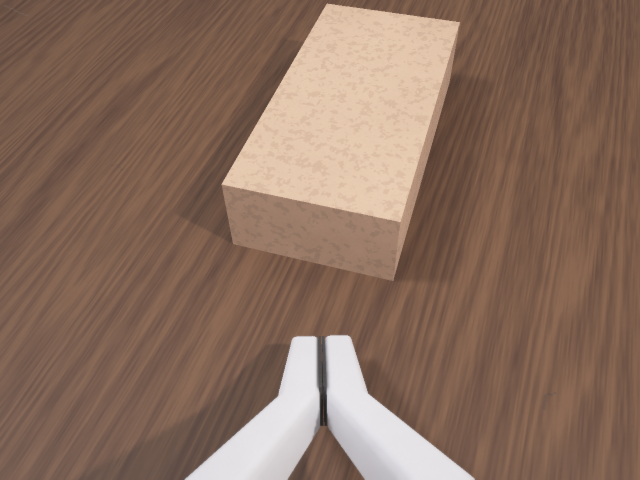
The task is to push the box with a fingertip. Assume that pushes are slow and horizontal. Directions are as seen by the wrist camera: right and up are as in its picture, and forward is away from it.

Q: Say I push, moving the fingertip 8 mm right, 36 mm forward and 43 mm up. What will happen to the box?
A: It slides along with almost no turn.
